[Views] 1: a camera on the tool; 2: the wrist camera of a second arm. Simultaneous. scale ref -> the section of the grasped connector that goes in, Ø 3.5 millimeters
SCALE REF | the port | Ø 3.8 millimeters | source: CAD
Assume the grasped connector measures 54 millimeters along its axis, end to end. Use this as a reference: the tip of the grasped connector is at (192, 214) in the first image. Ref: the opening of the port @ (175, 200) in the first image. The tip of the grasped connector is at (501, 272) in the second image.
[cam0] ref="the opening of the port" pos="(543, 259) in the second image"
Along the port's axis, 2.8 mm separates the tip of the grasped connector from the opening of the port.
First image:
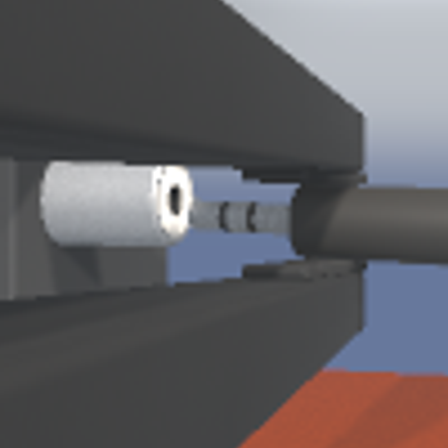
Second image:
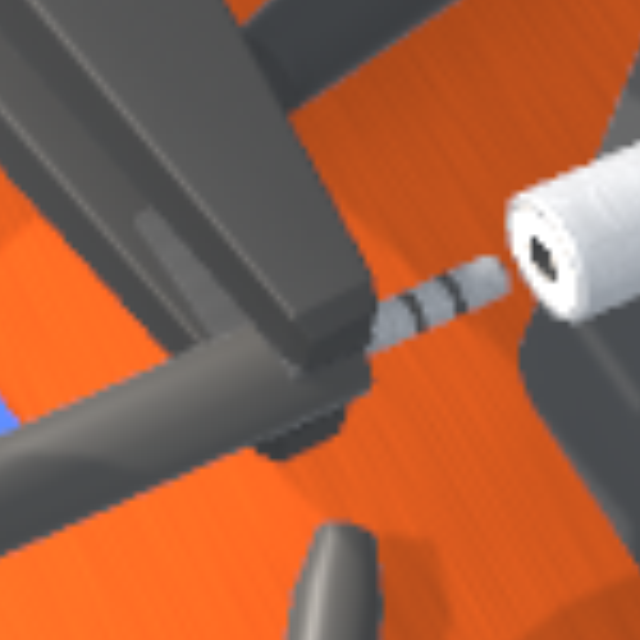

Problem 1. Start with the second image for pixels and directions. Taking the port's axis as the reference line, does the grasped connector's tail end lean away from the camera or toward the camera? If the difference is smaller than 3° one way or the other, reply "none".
none
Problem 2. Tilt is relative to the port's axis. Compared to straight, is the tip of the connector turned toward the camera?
Yes
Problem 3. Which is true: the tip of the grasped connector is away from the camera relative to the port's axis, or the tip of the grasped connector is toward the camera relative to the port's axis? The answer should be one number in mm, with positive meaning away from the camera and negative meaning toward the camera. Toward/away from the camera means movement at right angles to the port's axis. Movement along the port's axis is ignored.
2.0
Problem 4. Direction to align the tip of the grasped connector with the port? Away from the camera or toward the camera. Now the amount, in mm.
Toward, 2.0 mm
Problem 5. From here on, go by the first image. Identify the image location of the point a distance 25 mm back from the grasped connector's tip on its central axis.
(393, 224)
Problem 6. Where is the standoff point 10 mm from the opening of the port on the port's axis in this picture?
(252, 200)
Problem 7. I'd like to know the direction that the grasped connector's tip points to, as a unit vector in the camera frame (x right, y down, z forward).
[-0.93, -0.04, 0.36]
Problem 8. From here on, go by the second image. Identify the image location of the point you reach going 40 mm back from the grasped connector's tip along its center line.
(45, 475)
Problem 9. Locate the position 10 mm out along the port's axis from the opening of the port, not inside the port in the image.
(431, 307)
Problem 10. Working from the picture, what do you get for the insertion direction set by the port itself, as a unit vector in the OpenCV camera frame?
[0.92, -0.36, 0.17]
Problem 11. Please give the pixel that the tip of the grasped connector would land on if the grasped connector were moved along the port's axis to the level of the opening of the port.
(531, 259)
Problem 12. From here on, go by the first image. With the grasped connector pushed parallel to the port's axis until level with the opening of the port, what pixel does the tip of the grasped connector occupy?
(171, 214)
